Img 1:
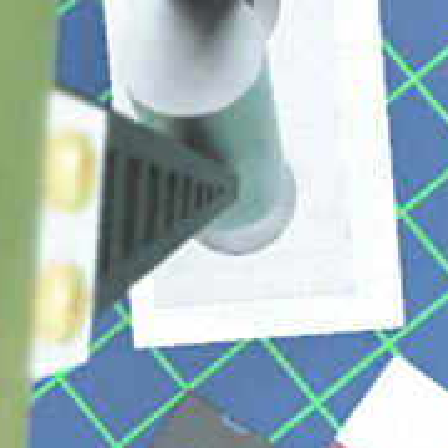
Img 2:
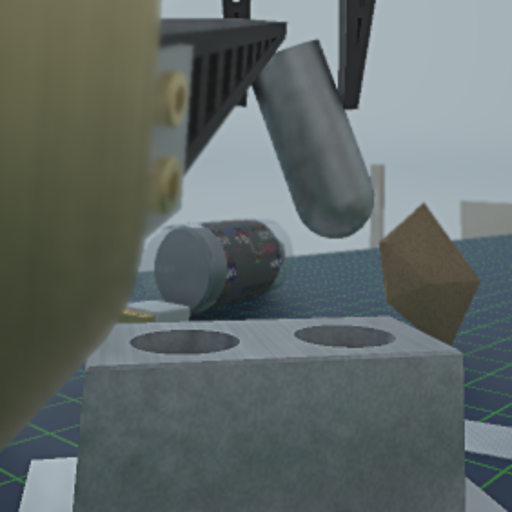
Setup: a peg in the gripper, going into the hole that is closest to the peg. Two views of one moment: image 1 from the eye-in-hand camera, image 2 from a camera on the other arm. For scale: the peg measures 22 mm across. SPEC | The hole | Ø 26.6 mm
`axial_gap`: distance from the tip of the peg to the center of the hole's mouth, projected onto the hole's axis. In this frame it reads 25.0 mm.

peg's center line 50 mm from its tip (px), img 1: [193, 58]
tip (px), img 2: [348, 235]
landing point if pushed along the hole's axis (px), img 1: [244, 199]
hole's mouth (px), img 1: [236, 195]
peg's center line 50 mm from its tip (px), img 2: [285, 61]
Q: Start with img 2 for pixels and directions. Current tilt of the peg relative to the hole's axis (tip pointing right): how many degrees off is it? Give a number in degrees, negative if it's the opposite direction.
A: +22
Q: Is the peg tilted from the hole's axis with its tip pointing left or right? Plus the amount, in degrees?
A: right, 22 degrees
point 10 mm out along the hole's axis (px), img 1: [231, 193]
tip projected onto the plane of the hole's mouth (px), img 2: [346, 334]
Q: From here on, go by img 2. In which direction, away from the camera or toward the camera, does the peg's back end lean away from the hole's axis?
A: toward
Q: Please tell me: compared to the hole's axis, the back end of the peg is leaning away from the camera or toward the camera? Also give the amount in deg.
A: toward, 8 degrees
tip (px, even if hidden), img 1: [233, 196]
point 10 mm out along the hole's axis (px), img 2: [345, 294]
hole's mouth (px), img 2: [344, 335]
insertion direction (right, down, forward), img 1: [0.06, -0.04, 1.00]
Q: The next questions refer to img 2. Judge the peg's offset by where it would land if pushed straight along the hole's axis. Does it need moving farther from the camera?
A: No.
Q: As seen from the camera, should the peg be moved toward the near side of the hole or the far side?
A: near
